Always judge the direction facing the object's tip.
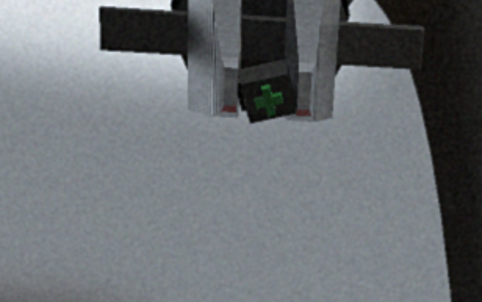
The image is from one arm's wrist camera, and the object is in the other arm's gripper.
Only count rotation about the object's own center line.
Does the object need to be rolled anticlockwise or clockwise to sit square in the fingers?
clockwise
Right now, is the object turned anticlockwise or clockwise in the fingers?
anticlockwise
